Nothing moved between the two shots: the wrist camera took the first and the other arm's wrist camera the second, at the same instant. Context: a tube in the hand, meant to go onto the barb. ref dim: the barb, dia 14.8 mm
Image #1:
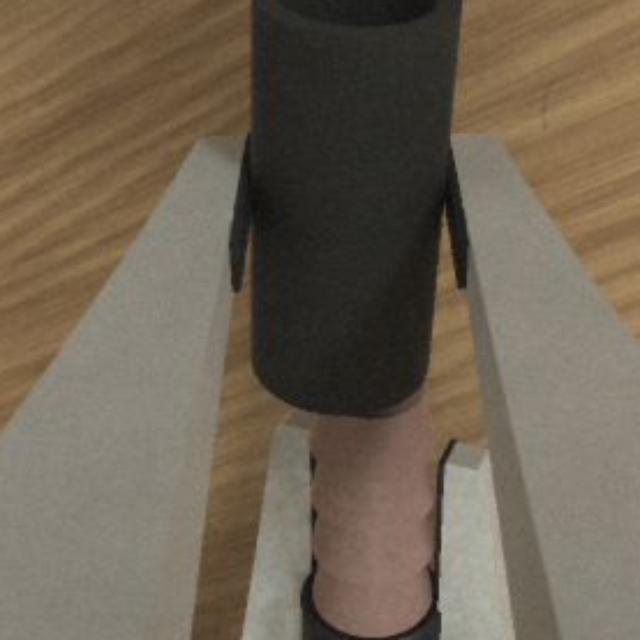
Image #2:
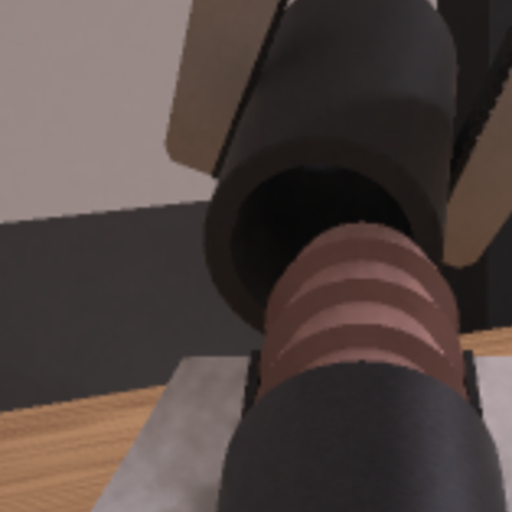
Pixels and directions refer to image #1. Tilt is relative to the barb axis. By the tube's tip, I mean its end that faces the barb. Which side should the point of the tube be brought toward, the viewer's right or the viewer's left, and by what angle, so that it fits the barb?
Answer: The viewer's right, 2.7°
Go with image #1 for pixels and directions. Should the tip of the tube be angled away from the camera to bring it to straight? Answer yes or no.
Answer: no
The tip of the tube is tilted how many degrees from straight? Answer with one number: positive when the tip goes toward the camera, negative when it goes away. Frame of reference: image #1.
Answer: -5.2°
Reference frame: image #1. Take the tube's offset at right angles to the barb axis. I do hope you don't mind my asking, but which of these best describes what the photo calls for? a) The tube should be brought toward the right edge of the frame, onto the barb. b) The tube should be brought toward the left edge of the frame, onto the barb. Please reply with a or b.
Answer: a
